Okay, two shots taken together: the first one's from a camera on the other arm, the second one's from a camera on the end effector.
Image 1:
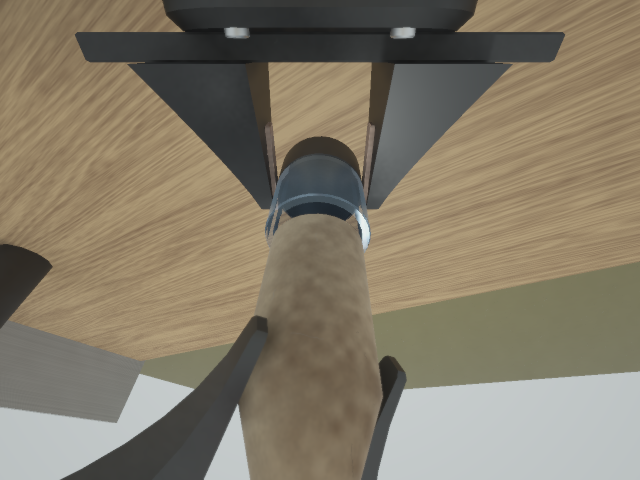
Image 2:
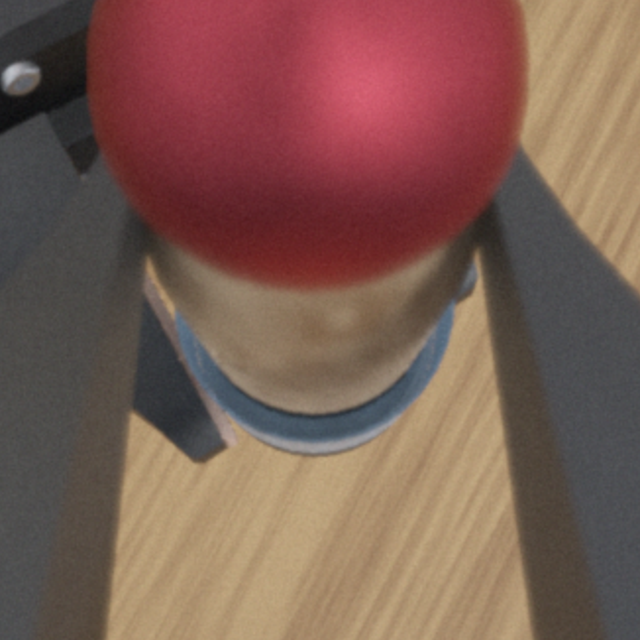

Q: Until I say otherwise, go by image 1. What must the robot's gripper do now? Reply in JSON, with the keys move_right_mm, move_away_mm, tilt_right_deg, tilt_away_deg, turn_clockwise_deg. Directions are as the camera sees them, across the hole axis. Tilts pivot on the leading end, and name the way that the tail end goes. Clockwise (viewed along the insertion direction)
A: {"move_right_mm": 0.0, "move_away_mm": 0.0, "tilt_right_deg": 0, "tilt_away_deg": 0, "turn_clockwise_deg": 0}
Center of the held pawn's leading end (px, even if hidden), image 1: (317, 248)
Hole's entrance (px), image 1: (317, 239)
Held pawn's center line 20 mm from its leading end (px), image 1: (313, 314)
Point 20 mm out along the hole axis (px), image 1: (314, 298)
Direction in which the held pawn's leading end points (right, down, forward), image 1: [0.03, -0.68, 0.73]
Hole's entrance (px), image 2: (314, 294)
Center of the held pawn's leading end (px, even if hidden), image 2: (314, 288)
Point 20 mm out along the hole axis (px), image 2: (314, 255)
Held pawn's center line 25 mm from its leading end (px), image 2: (313, 232)
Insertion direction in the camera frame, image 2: [-0.01, 0.36, 0.93]
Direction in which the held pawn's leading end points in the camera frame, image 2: [-0.01, 0.36, 0.93]
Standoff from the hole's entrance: 4 mm
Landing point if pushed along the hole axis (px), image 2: (314, 294)
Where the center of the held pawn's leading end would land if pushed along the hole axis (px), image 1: (317, 239)
